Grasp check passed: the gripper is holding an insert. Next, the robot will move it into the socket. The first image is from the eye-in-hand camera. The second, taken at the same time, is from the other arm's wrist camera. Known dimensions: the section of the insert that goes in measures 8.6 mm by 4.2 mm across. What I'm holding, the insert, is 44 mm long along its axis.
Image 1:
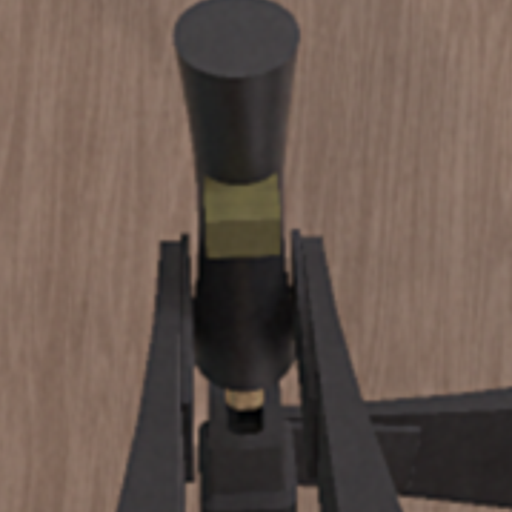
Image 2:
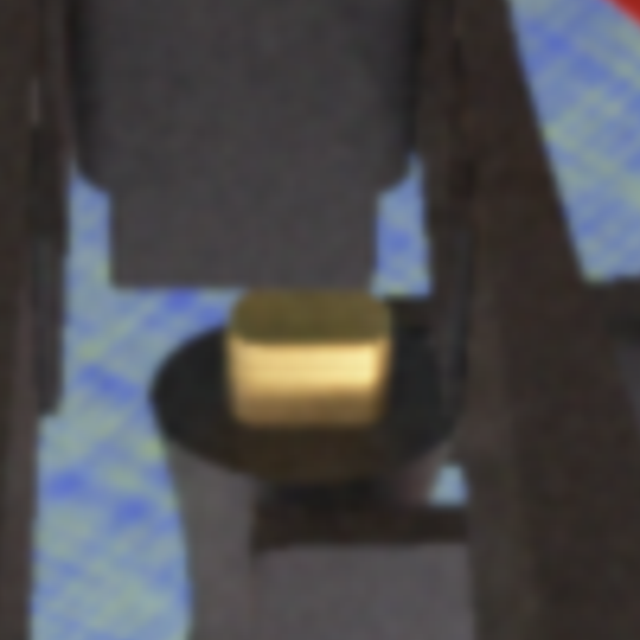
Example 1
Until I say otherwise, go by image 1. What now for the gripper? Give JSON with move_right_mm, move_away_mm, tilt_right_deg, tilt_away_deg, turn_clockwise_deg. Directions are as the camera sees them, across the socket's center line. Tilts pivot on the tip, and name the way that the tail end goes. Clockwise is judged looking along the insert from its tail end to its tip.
{"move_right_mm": 0.0, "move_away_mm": 3.7, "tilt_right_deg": 0, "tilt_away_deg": 0, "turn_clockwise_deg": 0}
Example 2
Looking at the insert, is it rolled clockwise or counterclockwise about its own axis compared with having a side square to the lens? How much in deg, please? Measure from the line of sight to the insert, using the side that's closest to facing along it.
counterclockwise, 1°
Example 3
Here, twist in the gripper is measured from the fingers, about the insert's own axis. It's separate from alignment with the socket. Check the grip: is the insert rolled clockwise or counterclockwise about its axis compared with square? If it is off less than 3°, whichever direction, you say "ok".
ok
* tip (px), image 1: [244, 384]
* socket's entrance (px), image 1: [245, 410]
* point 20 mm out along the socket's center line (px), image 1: [242, 274]
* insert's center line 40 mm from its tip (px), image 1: [237, 69]
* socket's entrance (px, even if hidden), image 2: [241, 226]
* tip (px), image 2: [310, 318]
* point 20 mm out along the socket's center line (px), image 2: [237, 473]
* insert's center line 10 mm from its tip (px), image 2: [304, 440]
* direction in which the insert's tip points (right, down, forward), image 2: [0.00, -0.72, -0.69]
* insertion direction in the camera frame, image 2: [0.00, -0.72, -0.69]
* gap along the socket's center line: 7.2 mm
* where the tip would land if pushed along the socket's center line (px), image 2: [313, 224]
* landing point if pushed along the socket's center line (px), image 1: [245, 431]
